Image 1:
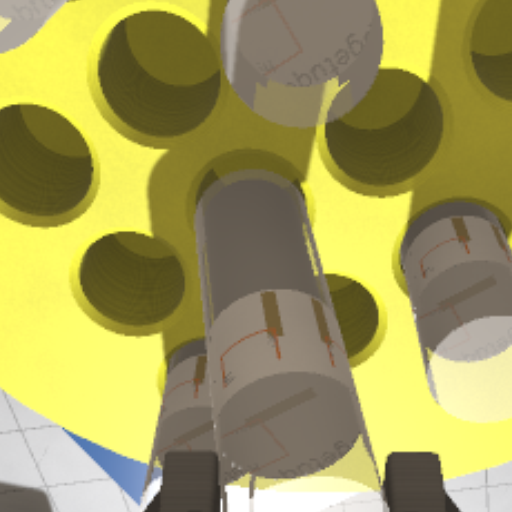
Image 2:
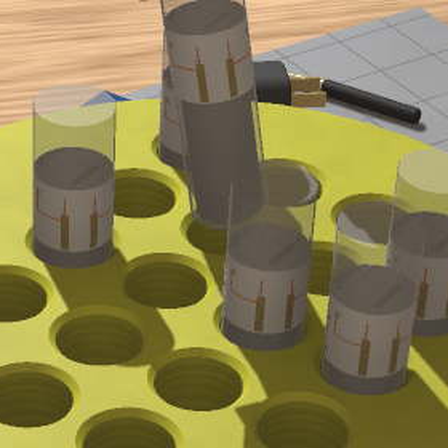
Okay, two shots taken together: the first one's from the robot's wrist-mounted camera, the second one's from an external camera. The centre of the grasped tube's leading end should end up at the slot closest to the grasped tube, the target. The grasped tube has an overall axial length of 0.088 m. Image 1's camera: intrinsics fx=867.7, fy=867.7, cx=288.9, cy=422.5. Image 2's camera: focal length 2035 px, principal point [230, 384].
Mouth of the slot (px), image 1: [250, 212]
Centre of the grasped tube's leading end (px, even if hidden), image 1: [250, 218]
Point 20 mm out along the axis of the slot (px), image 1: [246, 252]
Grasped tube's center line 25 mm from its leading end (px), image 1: [263, 284]
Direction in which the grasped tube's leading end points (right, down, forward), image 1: [-0.13, -0.69, 0.71]
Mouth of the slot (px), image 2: [227, 229]
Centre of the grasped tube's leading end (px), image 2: [230, 211]
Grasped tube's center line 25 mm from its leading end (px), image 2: [221, 139]
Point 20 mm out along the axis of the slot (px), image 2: [230, 175]
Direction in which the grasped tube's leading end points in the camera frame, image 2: [0.12, 0.81, 0.57]
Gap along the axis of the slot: 8.4 mm
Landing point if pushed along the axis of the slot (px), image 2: [229, 233]
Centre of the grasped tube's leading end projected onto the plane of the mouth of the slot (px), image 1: [252, 202]

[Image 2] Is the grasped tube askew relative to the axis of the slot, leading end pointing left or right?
Right

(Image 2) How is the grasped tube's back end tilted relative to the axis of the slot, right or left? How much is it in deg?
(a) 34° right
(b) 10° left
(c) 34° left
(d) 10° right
b

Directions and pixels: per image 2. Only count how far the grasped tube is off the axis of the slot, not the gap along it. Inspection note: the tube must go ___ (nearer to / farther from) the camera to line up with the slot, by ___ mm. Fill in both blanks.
Farther from, 2.2 mm

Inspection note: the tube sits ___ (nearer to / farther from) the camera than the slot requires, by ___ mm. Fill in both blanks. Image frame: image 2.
Nearer to, 2.2 mm

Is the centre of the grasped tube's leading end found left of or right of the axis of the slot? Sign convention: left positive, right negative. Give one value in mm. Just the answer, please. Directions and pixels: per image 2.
-0.7

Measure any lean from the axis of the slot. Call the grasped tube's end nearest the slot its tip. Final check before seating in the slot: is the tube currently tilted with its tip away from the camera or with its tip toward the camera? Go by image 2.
It is tilted with its tip 3° toward the camera.

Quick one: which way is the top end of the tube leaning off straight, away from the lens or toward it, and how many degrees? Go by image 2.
Away from the lens, 3°

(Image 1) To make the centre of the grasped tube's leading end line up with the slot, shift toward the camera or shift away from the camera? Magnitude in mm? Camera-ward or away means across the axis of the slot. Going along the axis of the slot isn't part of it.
Away, 2.3 mm

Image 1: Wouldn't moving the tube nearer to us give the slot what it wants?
No
